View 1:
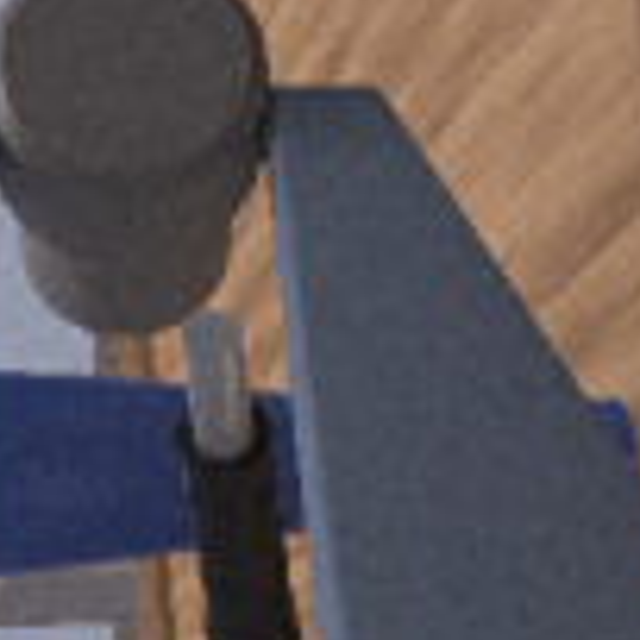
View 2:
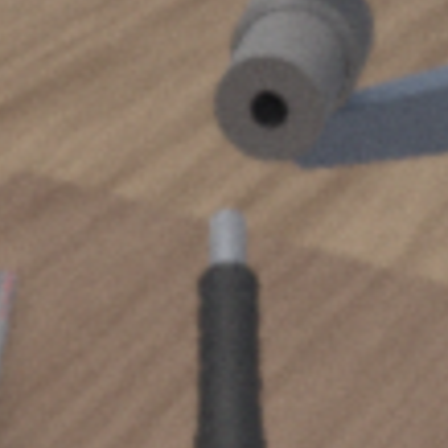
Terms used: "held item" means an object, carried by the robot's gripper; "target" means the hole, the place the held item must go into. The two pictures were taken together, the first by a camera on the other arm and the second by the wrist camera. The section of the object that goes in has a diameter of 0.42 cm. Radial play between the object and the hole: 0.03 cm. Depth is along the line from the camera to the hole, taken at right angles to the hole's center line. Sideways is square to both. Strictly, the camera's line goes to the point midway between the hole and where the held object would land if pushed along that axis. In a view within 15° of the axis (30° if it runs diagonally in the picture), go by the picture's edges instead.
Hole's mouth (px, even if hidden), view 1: [125, 239]
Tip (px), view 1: [209, 333]
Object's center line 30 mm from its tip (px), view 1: [244, 575]
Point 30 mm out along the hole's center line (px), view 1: [125, 416]
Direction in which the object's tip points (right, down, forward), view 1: [-0.11, -0.65, -0.75]
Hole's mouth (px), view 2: [269, 110]
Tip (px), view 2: [227, 223]
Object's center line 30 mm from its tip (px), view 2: [229, 394]
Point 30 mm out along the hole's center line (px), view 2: [206, 235]
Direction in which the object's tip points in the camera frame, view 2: [0.01, -0.75, 0.66]
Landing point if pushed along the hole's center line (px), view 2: [261, 154]
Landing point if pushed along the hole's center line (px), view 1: [216, 227]
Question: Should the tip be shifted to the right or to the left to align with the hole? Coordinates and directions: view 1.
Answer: Left
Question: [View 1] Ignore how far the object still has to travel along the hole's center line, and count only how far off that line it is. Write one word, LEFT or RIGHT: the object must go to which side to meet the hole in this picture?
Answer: LEFT
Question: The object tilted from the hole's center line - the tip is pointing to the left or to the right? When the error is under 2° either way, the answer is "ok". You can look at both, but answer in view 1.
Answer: Left
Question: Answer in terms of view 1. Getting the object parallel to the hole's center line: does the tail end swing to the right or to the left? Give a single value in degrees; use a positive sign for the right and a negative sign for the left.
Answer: -7
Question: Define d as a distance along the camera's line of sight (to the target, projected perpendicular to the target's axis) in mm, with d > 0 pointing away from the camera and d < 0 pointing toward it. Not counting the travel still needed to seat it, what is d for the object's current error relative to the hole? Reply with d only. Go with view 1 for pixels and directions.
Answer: 1.0
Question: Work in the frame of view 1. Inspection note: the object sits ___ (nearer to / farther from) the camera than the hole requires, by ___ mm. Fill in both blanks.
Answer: Farther from, 1.0 mm
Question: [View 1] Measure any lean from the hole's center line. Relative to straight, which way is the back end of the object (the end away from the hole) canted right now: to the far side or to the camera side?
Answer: Camera side
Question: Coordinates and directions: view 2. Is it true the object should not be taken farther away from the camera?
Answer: Yes
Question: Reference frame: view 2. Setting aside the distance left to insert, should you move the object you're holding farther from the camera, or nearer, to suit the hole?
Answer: Nearer
